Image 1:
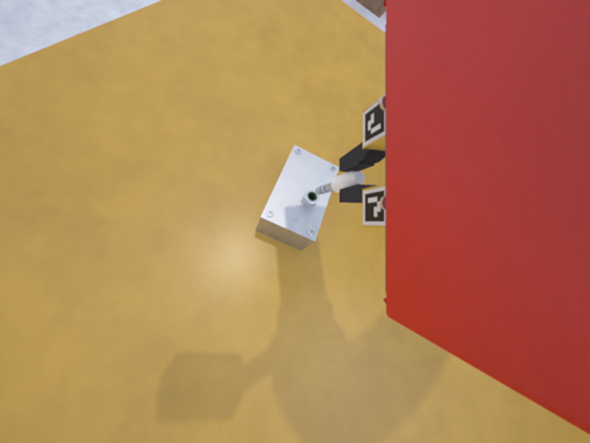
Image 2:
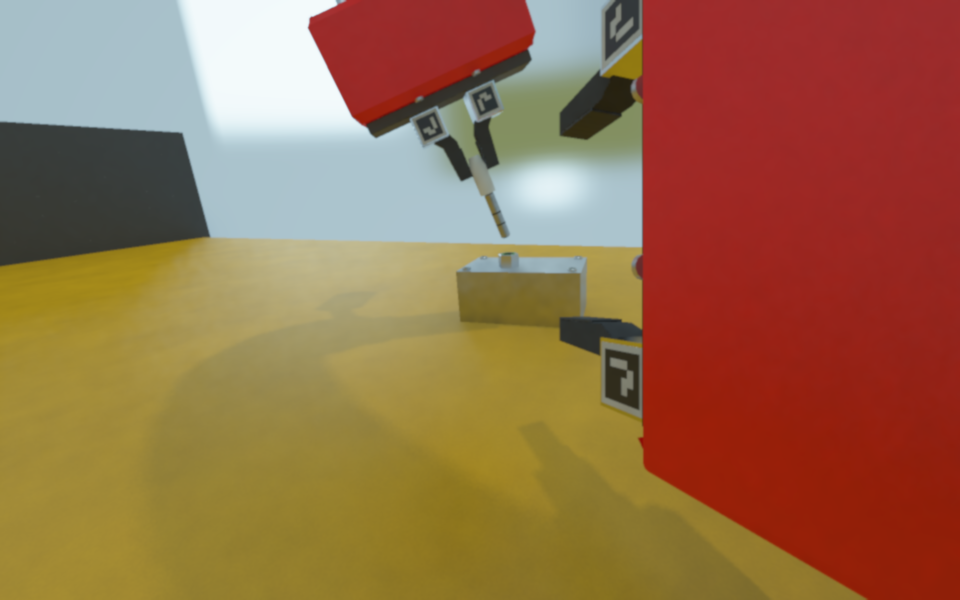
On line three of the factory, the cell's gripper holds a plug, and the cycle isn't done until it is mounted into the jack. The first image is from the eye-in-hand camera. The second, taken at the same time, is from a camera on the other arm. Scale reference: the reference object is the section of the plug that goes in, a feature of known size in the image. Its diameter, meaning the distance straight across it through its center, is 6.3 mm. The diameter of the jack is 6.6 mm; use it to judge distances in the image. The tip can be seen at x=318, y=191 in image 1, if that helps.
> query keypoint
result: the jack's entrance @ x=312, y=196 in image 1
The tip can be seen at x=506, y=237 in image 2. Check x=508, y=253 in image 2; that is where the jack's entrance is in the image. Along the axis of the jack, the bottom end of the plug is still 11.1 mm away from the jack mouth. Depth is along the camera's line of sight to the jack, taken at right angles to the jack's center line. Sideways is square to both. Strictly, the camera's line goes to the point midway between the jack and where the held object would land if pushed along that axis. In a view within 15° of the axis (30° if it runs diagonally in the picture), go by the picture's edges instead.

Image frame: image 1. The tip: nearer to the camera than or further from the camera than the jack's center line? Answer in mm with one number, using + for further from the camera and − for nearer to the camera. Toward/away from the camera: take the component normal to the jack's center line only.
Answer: -0.2

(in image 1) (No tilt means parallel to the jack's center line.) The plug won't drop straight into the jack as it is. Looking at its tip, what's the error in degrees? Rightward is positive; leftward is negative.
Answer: -14°

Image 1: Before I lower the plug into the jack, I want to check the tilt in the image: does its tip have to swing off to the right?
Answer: Yes

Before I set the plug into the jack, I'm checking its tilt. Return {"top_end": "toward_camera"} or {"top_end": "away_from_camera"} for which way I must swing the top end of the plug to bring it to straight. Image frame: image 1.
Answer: {"top_end": "away_from_camera"}
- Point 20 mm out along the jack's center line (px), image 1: x=321, y=184
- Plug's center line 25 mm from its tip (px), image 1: x=334, y=185
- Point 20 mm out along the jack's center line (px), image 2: x=506, y=222
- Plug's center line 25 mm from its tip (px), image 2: x=491, y=200
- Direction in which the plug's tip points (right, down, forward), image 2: [0.40, 0.86, 0.32]
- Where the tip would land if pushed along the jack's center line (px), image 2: x=507, y=254
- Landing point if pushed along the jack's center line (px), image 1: x=313, y=197
